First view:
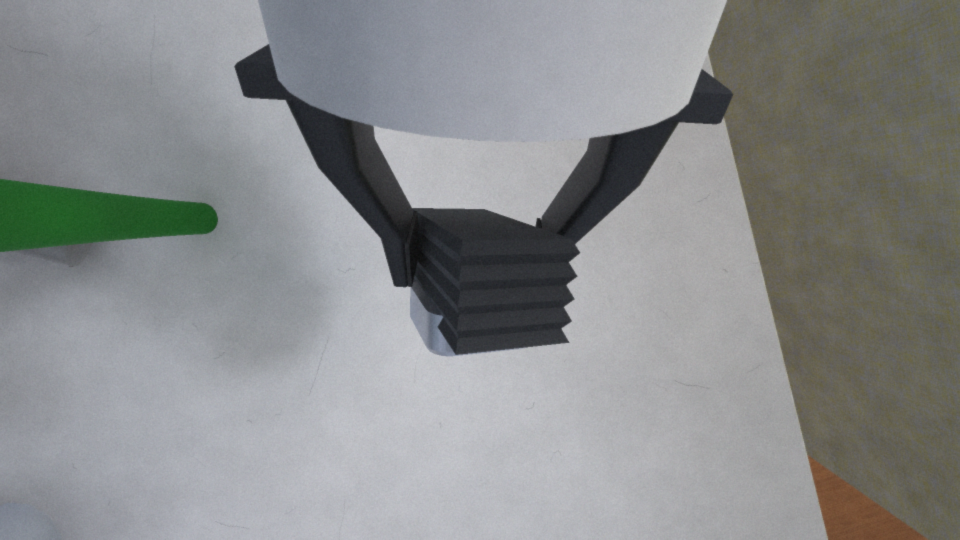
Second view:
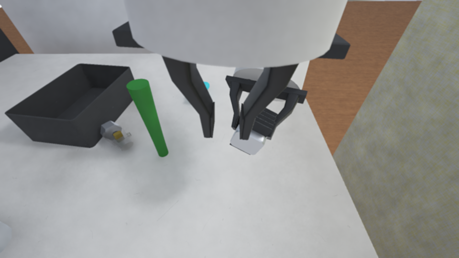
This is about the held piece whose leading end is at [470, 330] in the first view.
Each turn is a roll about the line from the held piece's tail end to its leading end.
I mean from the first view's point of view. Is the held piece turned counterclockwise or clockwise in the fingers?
counterclockwise
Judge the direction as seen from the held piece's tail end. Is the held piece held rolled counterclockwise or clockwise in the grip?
counterclockwise
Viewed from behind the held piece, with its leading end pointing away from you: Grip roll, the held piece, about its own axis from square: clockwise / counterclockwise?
counterclockwise
